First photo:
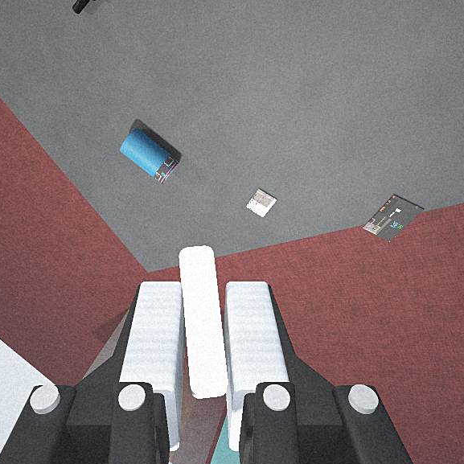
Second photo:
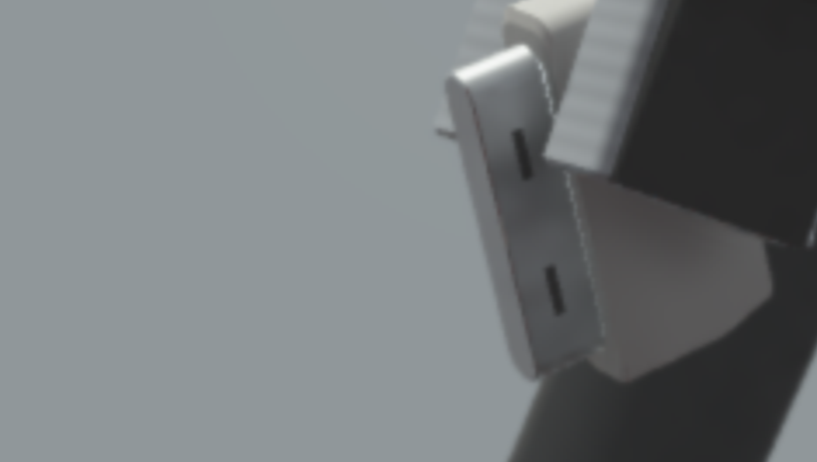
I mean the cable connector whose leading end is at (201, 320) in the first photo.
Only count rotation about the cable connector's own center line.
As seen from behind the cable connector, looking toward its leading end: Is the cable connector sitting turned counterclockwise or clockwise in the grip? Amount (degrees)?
6° counterclockwise
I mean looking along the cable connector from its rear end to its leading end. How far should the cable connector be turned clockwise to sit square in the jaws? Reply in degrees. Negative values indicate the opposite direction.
+6
